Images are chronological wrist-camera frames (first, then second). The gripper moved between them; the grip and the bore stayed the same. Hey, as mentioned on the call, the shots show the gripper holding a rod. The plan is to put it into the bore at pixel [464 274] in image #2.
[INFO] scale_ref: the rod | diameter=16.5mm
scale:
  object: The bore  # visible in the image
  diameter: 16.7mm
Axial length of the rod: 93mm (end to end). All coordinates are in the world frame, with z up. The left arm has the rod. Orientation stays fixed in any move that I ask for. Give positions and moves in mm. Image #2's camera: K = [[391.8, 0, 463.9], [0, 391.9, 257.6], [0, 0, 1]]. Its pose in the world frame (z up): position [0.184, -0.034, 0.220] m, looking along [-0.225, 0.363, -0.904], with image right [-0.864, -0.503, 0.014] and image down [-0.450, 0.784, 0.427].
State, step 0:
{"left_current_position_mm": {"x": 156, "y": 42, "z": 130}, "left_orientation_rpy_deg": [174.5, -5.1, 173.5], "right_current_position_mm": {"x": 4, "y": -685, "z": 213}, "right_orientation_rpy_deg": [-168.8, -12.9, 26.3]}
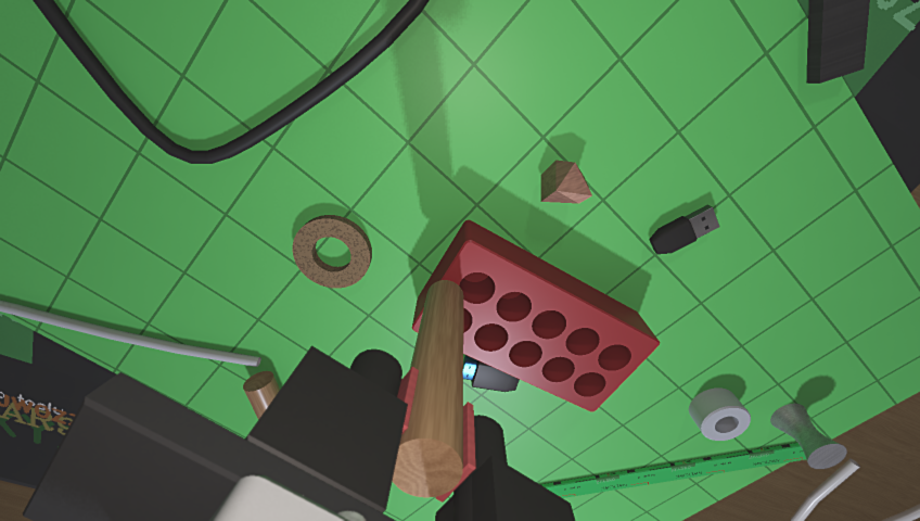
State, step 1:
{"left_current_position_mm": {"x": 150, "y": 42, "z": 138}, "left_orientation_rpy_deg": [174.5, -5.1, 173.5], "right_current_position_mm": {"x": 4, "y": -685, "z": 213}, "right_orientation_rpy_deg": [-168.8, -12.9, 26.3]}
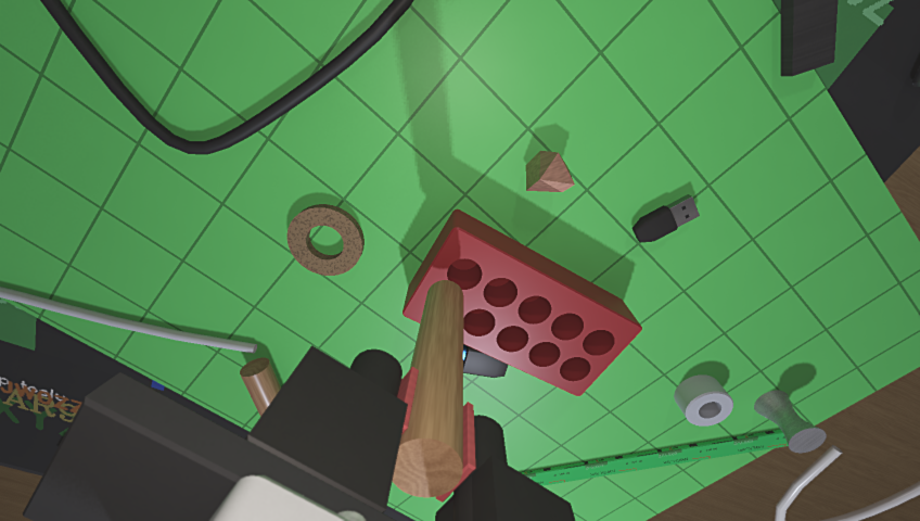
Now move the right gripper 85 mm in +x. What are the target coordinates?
{"x": 89, "y": -685, "z": 213}
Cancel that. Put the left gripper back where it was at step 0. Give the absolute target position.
{"x": 156, "y": 42, "z": 130}
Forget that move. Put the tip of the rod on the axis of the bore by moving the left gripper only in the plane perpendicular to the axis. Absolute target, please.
{"x": 144, "y": 34, "z": 138}
